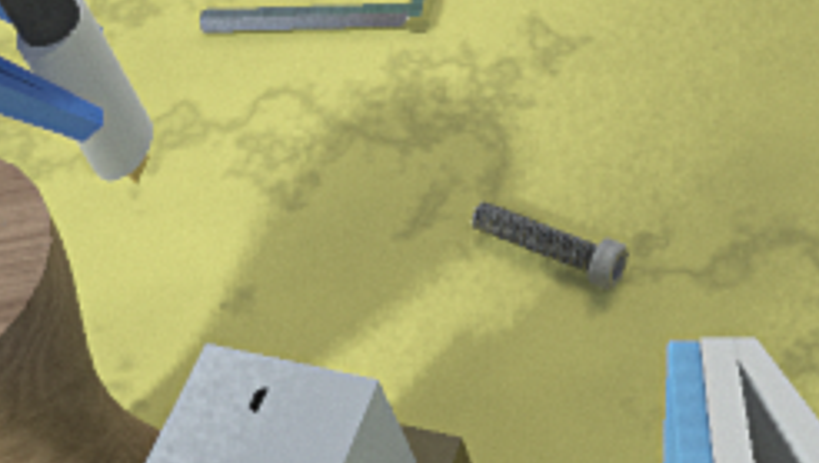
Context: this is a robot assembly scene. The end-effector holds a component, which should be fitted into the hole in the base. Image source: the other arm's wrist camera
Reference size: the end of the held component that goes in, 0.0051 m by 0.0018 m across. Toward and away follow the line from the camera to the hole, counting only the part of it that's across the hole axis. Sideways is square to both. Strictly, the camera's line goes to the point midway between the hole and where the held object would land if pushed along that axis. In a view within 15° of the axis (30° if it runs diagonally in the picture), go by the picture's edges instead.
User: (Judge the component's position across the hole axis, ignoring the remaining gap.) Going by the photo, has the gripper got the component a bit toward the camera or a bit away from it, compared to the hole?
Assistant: A bit toward the camera, 3.0 mm.
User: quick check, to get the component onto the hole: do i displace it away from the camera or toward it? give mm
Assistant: away from the camera, 3.0 mm
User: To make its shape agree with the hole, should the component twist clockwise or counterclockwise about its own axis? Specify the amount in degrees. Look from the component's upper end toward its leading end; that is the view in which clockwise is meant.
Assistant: Can't tell exactly from this view: somewhere between 12° clockwise and 22° counterclockwise. A closer look or another angle would help.
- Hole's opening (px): x=257, y=399
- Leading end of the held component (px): x=138, y=170
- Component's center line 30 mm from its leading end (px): x=46, y=15
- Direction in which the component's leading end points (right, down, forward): [0.11, 0.54, 0.84]
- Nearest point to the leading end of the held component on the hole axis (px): x=114, y=165
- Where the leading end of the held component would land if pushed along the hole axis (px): x=276, y=403
